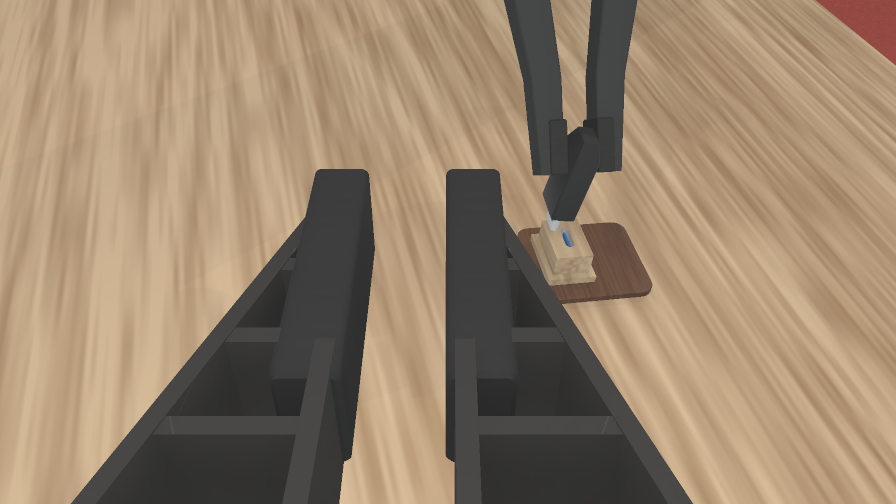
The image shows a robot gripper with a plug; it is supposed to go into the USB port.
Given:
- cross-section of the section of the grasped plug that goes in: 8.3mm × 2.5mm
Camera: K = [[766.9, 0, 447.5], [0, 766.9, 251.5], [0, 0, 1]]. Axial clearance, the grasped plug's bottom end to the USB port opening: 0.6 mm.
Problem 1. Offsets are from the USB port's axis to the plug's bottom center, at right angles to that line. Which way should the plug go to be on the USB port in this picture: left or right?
right
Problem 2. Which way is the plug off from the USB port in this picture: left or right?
left
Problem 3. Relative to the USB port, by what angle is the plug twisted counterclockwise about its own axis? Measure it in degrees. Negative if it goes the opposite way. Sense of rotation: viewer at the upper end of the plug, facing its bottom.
-2.2
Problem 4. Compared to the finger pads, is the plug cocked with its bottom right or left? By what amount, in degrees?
Left, 8.8°
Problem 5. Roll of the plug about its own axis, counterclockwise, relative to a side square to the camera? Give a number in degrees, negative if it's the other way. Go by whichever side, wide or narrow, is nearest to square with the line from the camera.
28.6
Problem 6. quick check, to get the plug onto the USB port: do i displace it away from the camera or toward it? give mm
toward the camera, 4.6 mm
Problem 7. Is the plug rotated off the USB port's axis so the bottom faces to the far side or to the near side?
Near side
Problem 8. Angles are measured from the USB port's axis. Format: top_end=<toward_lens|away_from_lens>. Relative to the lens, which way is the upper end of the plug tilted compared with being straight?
top_end=away_from_lens
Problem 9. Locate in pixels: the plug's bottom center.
(551, 223)
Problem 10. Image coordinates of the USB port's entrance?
(567, 237)
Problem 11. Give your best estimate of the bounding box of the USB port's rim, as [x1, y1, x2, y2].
[560, 228, 574, 246]
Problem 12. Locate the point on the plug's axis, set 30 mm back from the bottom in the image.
(581, 152)
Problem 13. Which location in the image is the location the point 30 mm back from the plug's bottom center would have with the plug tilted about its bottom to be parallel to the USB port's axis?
(567, 151)
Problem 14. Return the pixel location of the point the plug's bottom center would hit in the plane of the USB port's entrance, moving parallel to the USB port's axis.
(550, 224)
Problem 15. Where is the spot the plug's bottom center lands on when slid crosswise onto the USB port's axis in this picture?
(567, 236)
